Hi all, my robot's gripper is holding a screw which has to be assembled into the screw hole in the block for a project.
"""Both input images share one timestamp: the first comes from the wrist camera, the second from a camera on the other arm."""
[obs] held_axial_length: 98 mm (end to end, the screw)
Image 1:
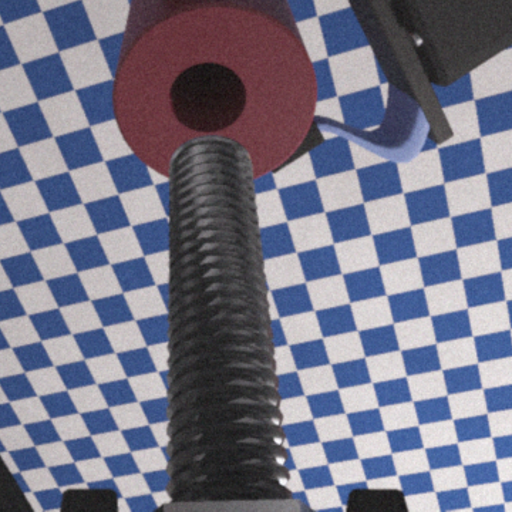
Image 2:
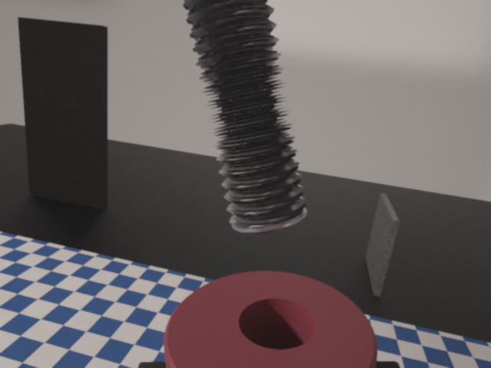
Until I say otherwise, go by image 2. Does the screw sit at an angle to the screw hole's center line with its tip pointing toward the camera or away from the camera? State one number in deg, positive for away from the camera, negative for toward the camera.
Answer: -5

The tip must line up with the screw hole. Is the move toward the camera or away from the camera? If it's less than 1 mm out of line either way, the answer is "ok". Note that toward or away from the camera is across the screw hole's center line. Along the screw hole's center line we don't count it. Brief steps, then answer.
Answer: Image 2: tip at (269, 219), screw hole at (276, 321)
Image 1: tip at (210, 164), screw hole at (207, 98)
Let g be the gap along the axis, d the offset away from image 2's camera, and s the offset to the right in image 2
s ≈ -2.5 mm
In image 2 it looks 23.9 mm out along the axis: 0.79 g + 0.62 d + 0.01 s = 23.9
In image 1 it looks -0.3 mm across the axis (right is positive): -0.93 d - 0.38 s = -0.3
Solving: g = 29.2 mm, d = 1.3 mm
=> Toward

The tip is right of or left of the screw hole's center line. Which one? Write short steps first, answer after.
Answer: Tip at (269, 219), screw hole at (276, 321)
Gap along the axis ≈ 29.3 mm
Pushed straight in, it lands at (267, 317)
Its miss has a component of 9.0 px left
Scale that way ≈ 3.66 px/mm
Offset = 9.0 / 3.66 = 2.5 mm
=> Left

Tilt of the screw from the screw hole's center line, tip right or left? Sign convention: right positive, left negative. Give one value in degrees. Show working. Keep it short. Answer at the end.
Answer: Tip at (269, 219)
30 mm back along its center line: (246, 100)
If it were straight, that would be at (270, 97)
The difference has a component of 24.8 px left
At about 4.32 px/mm, that's 24.8 / 4.32 = 5.7 mm
Its rear end leans asin(5.7 / 30) = 11° that way, so its tip points right
=> 11

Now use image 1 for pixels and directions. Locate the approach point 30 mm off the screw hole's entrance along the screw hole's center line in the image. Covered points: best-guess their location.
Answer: (211, 155)

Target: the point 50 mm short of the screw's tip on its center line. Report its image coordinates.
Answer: (220, 352)

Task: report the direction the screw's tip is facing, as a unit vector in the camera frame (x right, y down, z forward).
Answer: [-0.01, -0.70, 0.72]

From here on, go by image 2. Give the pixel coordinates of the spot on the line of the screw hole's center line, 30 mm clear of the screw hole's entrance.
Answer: (279, 219)

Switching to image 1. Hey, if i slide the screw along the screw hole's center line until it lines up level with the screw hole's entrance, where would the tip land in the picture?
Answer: (207, 107)
